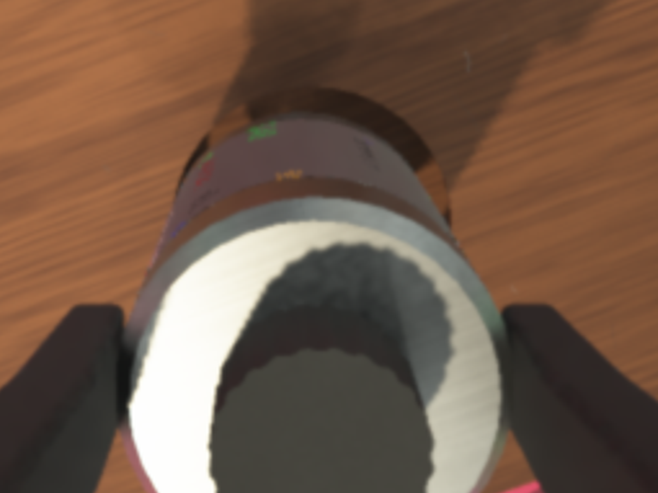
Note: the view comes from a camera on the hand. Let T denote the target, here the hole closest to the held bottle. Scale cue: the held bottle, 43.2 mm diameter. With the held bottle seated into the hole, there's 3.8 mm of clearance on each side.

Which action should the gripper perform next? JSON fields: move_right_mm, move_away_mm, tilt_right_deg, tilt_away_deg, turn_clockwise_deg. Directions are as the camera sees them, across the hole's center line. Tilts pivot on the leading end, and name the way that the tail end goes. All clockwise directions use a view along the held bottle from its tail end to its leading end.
{"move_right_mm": 2.2, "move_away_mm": 2.5, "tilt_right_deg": 0, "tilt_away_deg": 0, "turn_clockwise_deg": 0}
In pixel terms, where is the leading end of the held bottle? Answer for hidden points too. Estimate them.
(300, 239)
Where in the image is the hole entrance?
(311, 225)
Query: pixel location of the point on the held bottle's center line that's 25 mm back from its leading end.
(305, 291)
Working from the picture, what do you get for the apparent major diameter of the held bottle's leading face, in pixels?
238
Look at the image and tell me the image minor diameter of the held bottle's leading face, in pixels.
229
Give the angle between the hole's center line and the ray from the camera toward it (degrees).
15.9
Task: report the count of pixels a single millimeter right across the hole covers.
5.5
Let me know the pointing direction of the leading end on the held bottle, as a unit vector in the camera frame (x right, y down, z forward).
[0.00, -0.14, 0.99]
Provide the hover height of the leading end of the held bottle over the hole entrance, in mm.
17
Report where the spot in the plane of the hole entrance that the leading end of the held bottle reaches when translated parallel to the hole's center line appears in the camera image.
(298, 213)
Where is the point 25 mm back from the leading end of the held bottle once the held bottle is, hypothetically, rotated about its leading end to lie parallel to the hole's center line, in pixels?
(304, 291)
